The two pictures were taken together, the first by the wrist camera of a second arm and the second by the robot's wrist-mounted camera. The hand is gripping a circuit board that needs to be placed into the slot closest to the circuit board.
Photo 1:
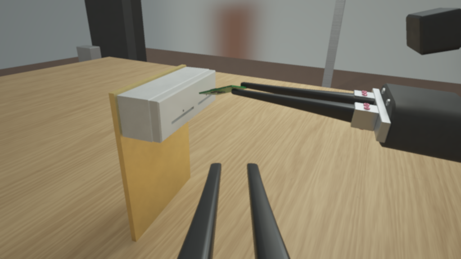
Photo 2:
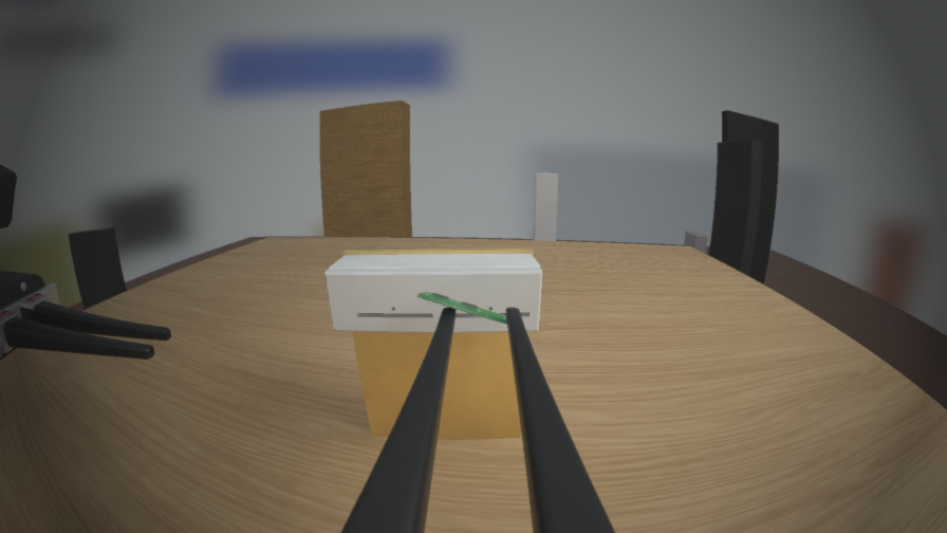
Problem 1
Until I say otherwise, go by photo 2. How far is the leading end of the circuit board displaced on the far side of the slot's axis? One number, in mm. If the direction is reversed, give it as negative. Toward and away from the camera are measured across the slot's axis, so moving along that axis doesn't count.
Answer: -10.7
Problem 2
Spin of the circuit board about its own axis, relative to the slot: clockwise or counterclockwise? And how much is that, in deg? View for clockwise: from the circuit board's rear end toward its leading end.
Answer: clockwise, 18°
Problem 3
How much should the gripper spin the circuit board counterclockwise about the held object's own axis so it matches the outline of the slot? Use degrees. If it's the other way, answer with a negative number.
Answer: 18
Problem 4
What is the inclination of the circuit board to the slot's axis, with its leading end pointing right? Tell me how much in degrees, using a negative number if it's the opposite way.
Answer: -2
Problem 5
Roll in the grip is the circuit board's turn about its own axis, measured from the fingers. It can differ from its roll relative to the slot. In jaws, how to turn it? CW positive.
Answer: -17°
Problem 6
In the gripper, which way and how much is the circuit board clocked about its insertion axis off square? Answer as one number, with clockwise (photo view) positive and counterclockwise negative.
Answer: 17°
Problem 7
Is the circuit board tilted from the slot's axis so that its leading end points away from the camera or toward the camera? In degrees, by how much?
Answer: away, 18°
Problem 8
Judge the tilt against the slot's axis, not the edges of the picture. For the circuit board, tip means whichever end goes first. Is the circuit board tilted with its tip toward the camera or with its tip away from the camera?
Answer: It's tilted 18° with its tip away from the camera.
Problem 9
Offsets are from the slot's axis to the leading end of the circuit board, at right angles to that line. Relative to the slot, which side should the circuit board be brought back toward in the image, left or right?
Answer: Right
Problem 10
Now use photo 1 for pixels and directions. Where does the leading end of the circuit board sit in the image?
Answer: (208, 93)
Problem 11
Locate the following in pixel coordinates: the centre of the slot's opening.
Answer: (206, 98)
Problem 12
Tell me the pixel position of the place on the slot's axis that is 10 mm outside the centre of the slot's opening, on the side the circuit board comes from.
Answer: (215, 99)
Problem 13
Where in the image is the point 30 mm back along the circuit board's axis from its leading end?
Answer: (236, 87)
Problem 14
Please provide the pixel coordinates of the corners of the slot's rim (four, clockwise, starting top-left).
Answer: (197, 103), (213, 91), (213, 93), (197, 105)
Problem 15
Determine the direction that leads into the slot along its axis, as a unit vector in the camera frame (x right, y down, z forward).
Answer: [-0.94, -0.15, 0.29]
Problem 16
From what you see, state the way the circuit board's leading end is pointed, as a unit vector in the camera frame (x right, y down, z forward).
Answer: [-0.91, 0.15, 0.39]
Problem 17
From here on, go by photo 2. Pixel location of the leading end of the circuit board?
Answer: (465, 305)
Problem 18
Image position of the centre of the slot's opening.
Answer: (490, 315)
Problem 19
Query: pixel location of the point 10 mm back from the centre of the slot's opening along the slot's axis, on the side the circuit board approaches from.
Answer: (491, 323)
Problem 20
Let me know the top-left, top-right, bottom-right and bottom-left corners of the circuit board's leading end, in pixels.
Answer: (427, 291), (505, 315), (504, 318), (426, 294)
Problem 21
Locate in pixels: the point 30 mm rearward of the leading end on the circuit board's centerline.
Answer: (466, 309)
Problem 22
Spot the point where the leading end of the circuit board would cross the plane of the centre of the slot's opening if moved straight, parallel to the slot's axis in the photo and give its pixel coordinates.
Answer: (465, 298)
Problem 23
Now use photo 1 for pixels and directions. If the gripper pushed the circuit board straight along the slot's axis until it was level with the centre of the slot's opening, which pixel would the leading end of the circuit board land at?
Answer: (201, 92)
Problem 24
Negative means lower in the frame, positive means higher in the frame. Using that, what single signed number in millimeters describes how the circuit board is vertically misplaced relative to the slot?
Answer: +4.7 mm
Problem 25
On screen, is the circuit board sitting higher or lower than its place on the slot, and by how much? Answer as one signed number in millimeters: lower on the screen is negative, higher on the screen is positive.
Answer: +4.7 mm
